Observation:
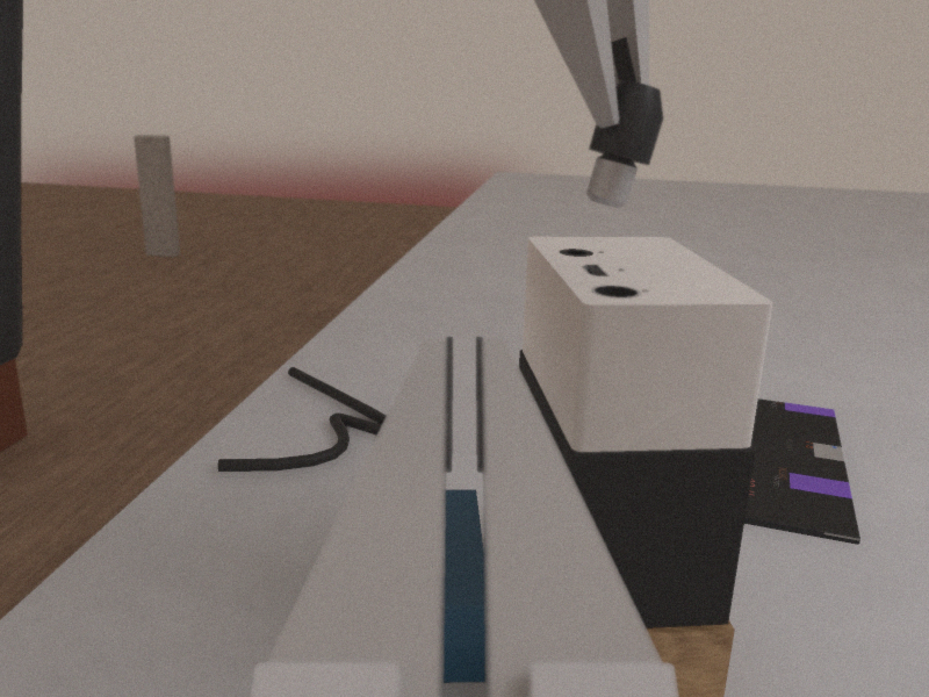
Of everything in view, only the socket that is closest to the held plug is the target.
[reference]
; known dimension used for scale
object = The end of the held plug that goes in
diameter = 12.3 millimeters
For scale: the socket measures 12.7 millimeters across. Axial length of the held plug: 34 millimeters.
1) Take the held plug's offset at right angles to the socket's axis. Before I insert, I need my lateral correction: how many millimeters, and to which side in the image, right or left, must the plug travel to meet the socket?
5.4 mm, right
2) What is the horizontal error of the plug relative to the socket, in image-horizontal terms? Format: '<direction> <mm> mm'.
left 5.4 mm
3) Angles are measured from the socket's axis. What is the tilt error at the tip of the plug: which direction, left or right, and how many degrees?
Left, 12°
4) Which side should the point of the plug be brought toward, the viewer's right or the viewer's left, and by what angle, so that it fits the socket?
The viewer's right, 12°
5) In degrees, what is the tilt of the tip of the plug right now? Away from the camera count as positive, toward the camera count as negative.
-8°
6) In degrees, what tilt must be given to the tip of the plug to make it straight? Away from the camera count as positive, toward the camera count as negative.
+8°
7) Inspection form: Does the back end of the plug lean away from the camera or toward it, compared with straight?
The back end leans 8° away from the camera.
